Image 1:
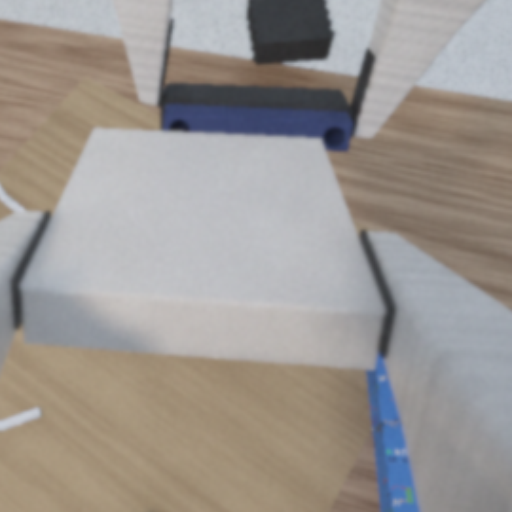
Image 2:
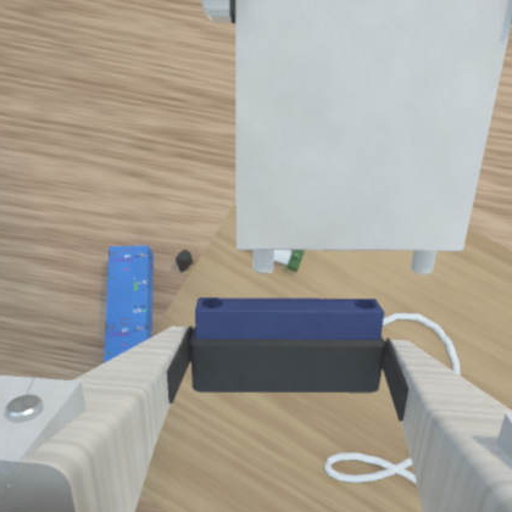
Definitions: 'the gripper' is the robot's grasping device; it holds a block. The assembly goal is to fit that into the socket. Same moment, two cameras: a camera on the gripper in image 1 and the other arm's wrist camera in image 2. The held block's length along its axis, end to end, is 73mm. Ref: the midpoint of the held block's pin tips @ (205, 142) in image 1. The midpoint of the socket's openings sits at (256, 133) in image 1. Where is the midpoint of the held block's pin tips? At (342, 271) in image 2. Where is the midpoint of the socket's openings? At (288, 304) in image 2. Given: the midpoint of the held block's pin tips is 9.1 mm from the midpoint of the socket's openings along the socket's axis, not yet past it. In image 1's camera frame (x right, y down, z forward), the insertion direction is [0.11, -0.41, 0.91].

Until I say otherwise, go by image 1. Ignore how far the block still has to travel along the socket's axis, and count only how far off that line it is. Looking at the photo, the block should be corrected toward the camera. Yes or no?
No
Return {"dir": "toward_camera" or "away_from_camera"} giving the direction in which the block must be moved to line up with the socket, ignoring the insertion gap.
{"dir": "away_from_camera"}
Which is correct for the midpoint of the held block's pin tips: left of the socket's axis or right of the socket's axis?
Left
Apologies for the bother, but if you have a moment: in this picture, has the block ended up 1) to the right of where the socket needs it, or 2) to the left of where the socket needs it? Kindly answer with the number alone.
2
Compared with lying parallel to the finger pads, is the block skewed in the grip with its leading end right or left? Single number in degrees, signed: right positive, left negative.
0
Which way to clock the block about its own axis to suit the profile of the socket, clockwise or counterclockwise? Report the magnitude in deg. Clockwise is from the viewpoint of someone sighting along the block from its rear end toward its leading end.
0 degrees
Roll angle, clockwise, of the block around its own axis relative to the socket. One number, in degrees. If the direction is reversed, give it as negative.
0
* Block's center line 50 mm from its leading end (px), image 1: (200, 248)
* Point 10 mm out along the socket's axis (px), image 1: (258, 148)
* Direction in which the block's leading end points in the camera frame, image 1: [0.10, -0.41, 0.91]
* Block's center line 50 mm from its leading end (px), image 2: (366, 35)
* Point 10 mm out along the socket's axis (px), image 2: (290, 266)
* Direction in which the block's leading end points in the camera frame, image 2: [-0.01, 0.92, 0.40]
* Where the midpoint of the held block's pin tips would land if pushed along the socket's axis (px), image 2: (338, 305)
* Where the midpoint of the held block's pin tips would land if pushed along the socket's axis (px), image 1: (205, 129)
